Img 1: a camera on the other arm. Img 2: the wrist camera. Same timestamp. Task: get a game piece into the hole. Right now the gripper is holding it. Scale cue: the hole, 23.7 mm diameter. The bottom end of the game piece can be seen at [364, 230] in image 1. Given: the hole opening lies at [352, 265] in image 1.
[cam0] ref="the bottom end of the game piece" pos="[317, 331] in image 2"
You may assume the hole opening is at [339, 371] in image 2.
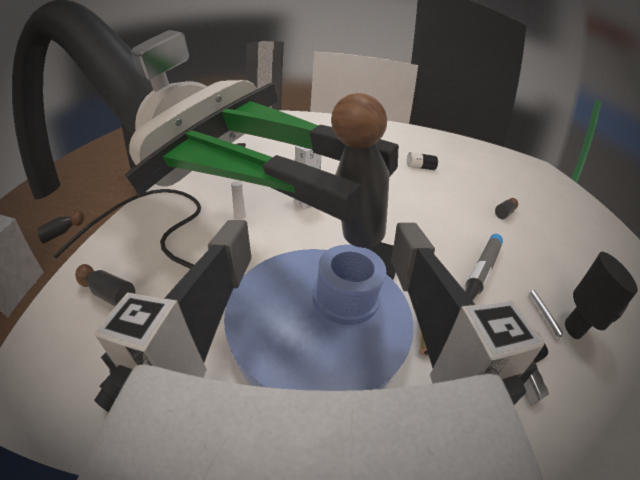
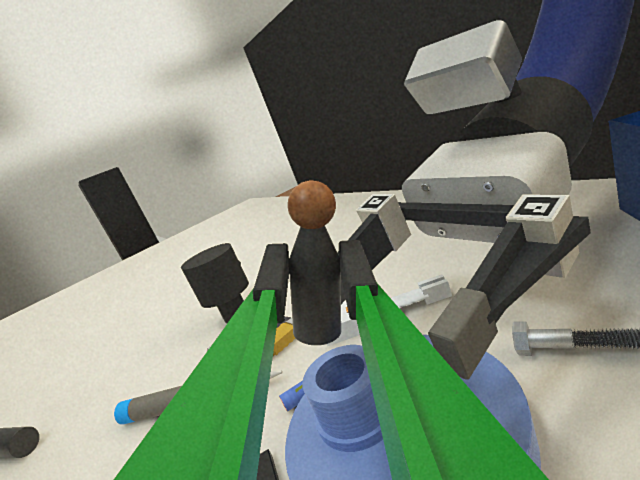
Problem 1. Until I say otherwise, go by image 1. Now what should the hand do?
Tilt the game piece's top 8° right and 17° away from the camera, pivoting on its leading end. Shift the game piece 2.0 mm left and 1.7 mm towards the camera. Then push it straight in.
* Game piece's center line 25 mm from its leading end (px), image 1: [363, 191]
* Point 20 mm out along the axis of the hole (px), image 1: [359, 235]
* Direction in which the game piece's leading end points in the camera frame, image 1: [0.15, 0.65, 0.75]
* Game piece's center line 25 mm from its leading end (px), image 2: [315, 280]
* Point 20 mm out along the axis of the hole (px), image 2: [324, 335]
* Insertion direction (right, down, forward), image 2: [0.35, 0.89, 0.30]
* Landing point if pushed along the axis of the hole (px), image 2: [334, 371]
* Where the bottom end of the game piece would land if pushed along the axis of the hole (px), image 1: [357, 264]
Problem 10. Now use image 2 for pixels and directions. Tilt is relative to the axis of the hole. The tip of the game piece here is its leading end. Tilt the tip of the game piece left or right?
Right
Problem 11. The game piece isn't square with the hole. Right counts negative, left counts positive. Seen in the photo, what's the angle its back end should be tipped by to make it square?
18°
